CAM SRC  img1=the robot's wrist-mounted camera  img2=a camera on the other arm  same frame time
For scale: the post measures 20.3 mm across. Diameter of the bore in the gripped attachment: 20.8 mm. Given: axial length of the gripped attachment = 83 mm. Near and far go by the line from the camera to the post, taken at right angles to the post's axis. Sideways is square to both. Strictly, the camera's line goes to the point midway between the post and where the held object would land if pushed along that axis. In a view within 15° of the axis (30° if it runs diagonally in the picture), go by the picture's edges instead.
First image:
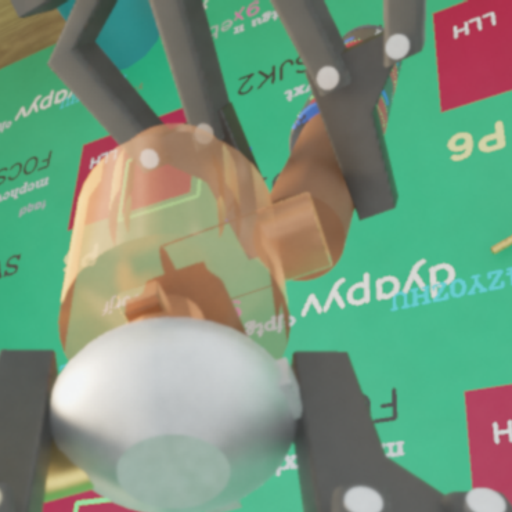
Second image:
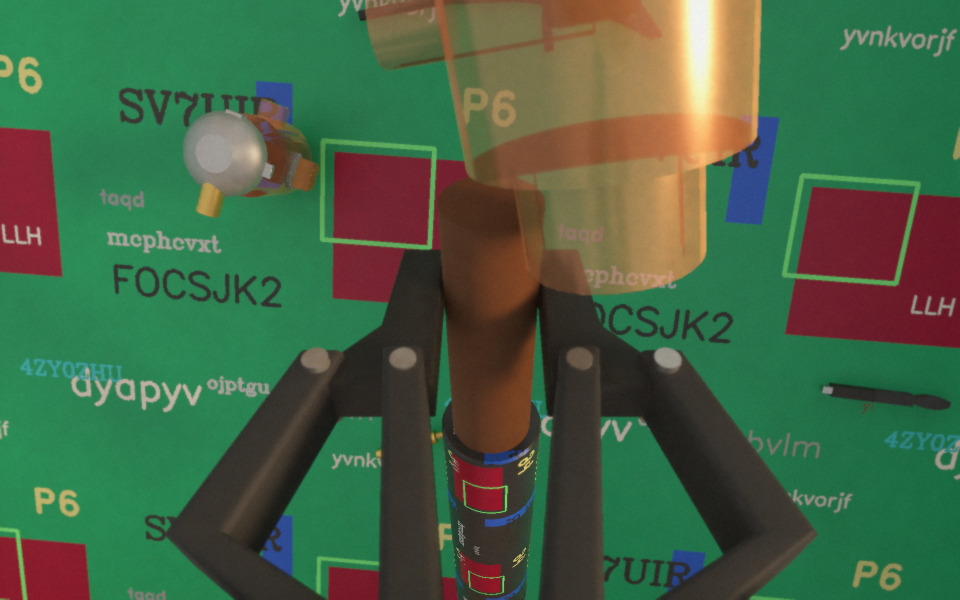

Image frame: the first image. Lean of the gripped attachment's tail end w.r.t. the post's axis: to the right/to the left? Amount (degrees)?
18 degrees right

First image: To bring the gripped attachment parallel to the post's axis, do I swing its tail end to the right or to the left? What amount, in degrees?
18 degrees left

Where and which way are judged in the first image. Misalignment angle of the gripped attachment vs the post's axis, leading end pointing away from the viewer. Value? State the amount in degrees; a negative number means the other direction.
-1

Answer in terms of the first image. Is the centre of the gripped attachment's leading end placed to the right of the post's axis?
no

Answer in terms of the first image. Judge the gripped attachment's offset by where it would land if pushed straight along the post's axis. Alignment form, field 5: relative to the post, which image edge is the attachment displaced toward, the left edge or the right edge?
Left edge
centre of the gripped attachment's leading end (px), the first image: (175, 182)
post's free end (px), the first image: (298, 239)
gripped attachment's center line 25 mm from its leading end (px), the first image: (174, 246)
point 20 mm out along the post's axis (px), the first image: (283, 278)
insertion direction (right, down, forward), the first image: [0.28, -0.57, 0.77]
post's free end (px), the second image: (491, 201)
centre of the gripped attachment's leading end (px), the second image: (613, 255)
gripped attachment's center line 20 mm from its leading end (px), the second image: (601, 123)
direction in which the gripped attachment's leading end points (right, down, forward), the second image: [0.17, 0.89, 0.43]
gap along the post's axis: 4 mm
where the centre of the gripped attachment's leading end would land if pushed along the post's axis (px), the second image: (609, 277)
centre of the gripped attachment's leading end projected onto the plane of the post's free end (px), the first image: (180, 175)
